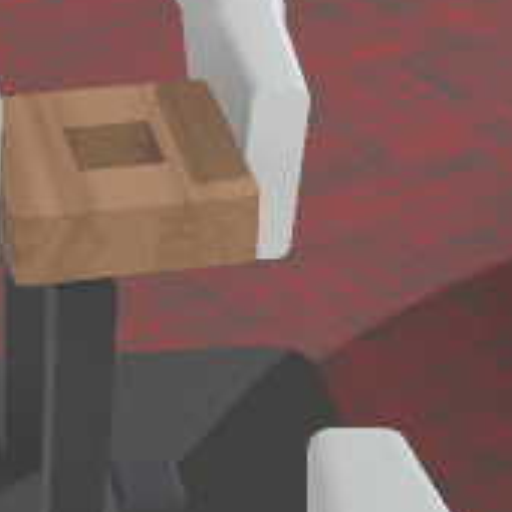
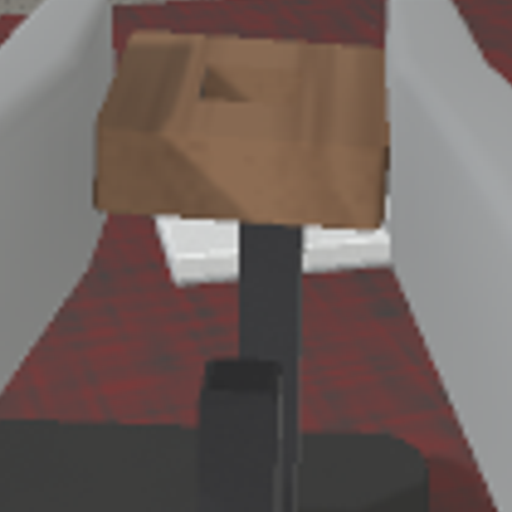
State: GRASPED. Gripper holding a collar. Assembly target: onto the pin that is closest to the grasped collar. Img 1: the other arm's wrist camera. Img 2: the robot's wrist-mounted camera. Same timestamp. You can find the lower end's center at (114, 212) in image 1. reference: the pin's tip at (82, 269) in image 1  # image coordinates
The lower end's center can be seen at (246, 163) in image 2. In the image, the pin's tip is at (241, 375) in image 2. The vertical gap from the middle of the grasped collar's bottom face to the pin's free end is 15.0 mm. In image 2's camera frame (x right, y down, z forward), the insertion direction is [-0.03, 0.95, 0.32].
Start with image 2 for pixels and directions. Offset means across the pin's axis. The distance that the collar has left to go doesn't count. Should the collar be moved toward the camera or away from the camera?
toward the camera

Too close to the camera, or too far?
Too far.

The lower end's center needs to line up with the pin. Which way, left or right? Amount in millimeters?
left, 0.3 mm

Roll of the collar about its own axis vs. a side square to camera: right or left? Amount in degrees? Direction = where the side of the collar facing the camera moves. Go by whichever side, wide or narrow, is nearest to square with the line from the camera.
left, 2°

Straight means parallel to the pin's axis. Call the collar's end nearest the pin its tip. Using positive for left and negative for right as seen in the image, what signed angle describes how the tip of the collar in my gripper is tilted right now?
3°

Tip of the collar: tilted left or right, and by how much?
Left by 3°
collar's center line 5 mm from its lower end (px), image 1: (114, 171)
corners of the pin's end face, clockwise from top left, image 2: (214, 357), (273, 360), (269, 392), (207, 390)
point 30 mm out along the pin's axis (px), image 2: (244, 62)
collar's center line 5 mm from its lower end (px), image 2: (249, 115)
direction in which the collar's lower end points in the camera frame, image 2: [-0.08, 0.94, 0.32]
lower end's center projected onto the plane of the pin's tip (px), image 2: (245, 303)
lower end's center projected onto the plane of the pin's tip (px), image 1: (108, 330)

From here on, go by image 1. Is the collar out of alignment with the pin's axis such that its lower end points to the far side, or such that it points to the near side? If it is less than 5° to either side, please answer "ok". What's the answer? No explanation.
ok

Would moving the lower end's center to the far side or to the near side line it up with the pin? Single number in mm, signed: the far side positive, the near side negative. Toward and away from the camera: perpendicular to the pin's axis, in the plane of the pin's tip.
12.6

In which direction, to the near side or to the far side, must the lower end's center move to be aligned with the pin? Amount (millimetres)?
far side, 12.6 mm
